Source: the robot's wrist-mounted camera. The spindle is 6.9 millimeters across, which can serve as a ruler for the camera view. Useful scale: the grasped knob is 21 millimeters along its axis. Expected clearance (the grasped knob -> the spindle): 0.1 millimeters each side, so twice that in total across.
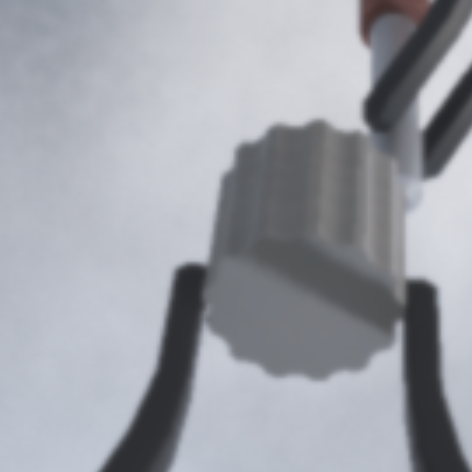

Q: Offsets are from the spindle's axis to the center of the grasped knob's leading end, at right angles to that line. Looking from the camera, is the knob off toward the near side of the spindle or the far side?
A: Near side
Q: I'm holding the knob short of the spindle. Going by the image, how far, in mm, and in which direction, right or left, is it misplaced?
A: 10.5 mm, left
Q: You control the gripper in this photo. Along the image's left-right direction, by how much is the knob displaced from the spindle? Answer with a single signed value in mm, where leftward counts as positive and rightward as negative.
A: +10.5 mm
